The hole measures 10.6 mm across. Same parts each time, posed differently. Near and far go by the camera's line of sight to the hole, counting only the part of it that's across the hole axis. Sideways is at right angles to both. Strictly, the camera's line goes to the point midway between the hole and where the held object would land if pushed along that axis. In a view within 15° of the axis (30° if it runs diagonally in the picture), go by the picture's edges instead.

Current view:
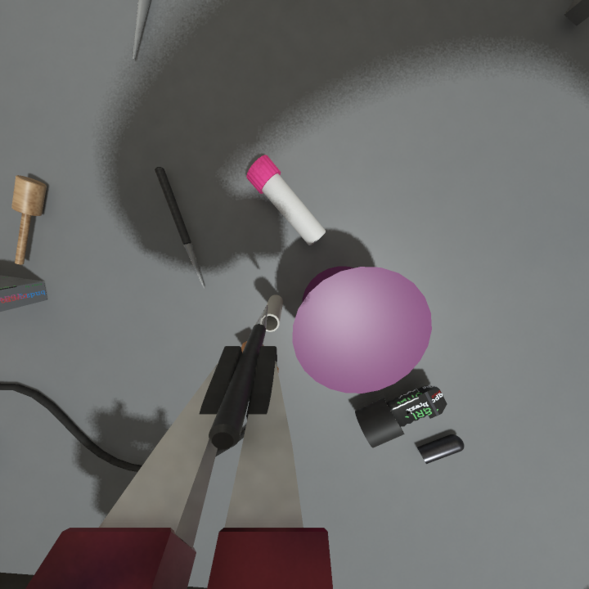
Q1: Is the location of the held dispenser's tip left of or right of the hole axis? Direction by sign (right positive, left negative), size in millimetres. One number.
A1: -5.2
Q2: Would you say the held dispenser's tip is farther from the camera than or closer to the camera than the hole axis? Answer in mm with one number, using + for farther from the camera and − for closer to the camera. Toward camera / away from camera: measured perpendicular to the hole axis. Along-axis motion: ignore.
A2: -11.4
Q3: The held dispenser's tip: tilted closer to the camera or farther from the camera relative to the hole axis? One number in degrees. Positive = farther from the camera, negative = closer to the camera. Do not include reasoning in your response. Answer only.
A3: 2
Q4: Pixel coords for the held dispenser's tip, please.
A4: [267, 306]
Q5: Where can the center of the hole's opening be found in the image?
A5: [269, 323]
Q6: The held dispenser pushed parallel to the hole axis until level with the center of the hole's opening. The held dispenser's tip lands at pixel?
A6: [267, 305]

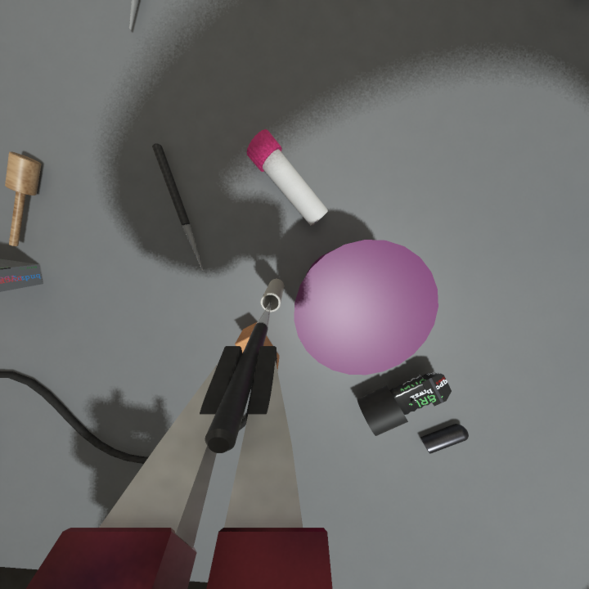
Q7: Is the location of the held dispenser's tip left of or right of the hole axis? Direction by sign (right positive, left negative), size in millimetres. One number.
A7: 0.0
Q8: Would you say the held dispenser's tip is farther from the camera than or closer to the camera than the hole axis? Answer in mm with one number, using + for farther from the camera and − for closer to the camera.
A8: 0.0
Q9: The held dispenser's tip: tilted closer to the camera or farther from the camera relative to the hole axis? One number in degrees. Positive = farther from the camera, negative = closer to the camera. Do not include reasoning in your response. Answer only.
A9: 0
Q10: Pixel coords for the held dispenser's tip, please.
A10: [270, 302]
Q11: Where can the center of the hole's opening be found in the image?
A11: [270, 302]
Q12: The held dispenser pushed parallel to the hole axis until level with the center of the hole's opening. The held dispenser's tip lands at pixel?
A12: [270, 302]

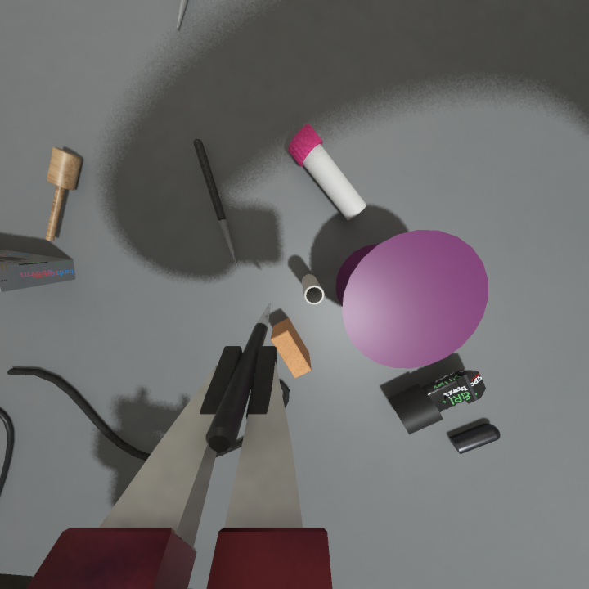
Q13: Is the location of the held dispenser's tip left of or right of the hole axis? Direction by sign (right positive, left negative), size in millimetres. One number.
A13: -28.5
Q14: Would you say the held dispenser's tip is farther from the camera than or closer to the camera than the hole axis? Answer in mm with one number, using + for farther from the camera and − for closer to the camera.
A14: 6.9
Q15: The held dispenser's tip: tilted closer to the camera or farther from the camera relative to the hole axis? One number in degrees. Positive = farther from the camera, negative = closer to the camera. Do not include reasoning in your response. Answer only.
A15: -1
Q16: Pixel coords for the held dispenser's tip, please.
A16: [269, 304]
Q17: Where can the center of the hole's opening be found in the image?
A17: [314, 295]
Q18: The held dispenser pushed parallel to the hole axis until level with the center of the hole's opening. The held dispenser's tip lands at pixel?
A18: [270, 303]

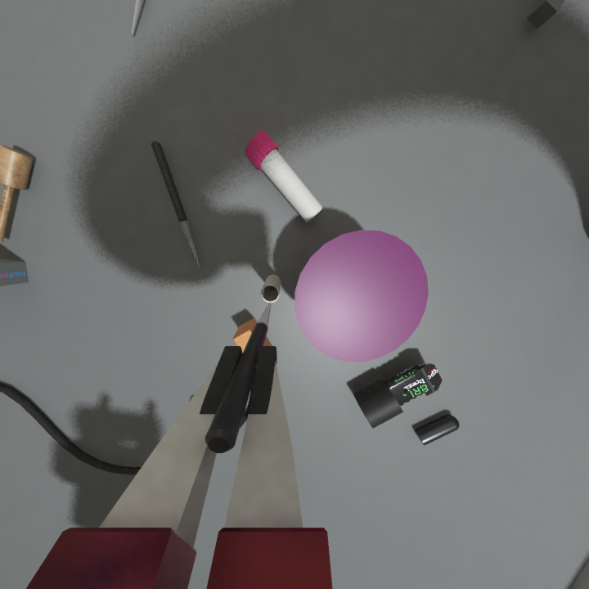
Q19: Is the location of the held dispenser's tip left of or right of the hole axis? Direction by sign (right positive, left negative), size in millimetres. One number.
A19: 0.2
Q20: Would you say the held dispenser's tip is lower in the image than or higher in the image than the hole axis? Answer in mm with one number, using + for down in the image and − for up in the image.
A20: 5.0
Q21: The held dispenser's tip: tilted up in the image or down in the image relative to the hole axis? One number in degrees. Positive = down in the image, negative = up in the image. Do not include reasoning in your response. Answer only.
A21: -3
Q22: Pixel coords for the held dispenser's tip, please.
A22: [270, 302]
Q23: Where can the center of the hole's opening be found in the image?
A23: [270, 293]
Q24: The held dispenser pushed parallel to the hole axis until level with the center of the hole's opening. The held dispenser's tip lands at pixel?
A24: [270, 300]

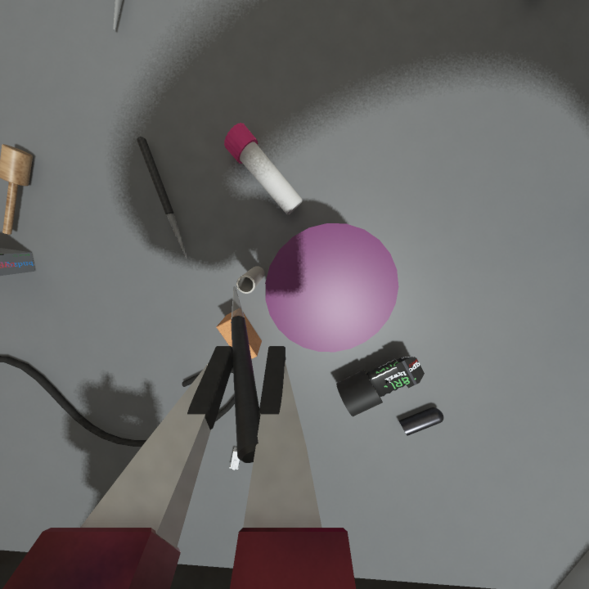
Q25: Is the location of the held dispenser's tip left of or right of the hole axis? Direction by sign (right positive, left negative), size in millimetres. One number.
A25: -2.9
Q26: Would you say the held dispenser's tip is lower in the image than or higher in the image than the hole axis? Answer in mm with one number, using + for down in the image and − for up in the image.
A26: -2.3
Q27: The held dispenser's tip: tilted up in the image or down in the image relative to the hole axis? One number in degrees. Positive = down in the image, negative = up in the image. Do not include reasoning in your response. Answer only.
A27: -11
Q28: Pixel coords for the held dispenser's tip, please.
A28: [234, 287]
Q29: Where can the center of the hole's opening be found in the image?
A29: [245, 284]
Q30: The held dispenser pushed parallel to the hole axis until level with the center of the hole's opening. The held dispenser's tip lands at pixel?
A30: [241, 281]

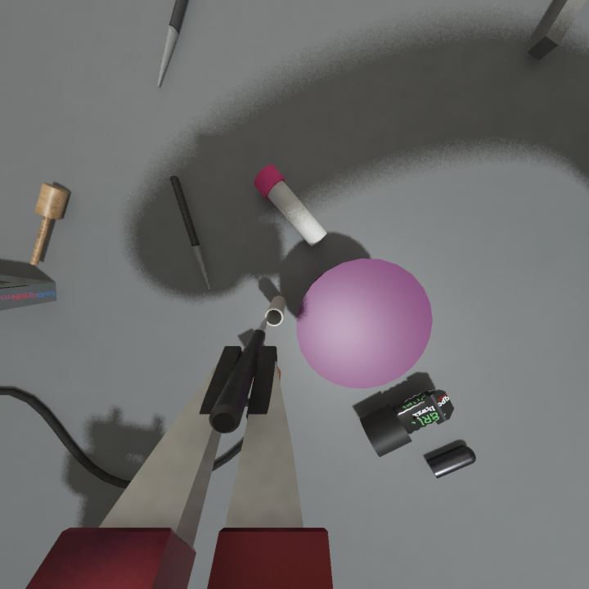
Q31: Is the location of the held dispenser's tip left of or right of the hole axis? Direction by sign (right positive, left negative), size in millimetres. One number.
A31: -4.7
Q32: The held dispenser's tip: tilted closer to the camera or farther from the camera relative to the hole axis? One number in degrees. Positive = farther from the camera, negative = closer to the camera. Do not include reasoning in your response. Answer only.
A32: 4
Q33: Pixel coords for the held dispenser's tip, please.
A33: [266, 317]
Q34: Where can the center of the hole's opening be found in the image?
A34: [273, 317]
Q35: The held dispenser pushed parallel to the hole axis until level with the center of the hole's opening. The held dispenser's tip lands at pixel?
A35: [267, 315]
